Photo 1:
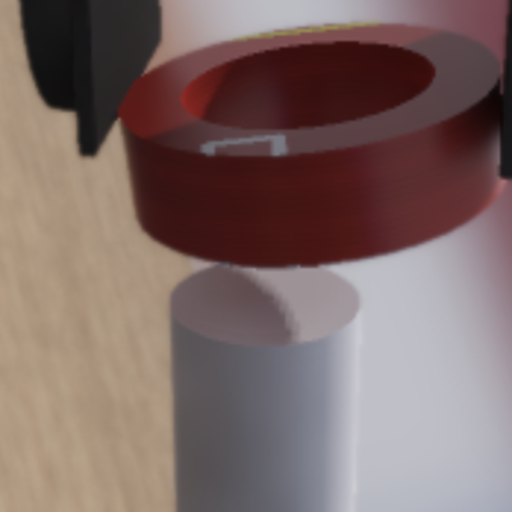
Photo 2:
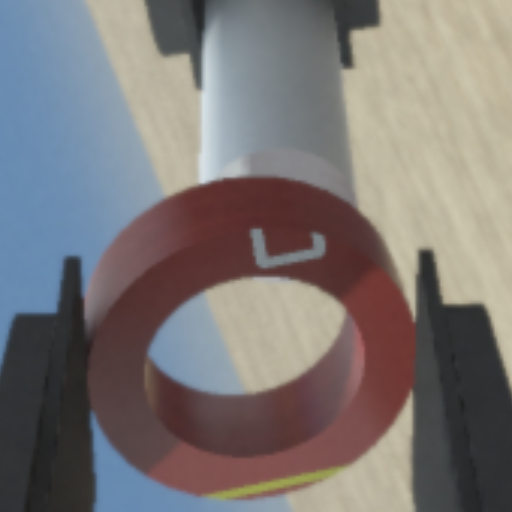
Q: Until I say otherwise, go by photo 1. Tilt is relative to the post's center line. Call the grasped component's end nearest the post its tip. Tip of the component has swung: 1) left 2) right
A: 2

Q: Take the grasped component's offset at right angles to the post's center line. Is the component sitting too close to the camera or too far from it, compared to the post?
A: Too far

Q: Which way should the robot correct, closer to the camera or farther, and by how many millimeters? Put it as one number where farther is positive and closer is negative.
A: -3 mm

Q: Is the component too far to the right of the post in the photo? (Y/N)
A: Y

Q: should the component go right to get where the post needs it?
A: no

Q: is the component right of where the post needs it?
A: yes
